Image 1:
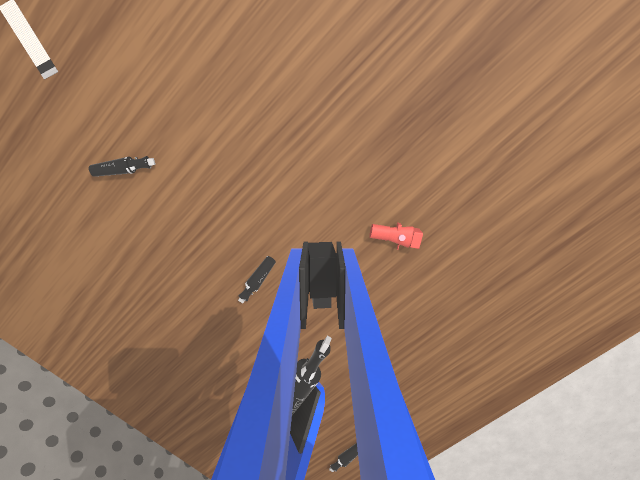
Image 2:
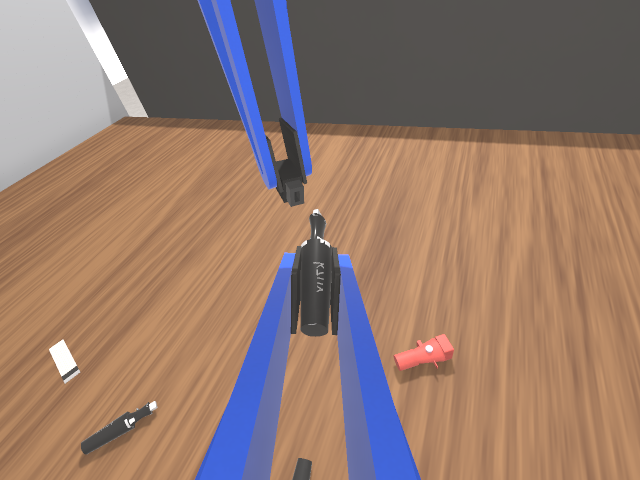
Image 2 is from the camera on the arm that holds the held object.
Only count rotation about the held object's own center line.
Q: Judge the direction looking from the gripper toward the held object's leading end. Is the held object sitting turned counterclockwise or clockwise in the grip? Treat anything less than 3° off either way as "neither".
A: Counterclockwise
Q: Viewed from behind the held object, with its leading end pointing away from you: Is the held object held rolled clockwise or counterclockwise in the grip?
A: Counterclockwise
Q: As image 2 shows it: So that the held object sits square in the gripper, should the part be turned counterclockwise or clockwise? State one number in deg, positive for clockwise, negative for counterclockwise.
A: 22
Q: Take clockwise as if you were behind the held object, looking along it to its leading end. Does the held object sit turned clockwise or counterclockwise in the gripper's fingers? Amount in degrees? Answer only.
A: Counterclockwise, 22°
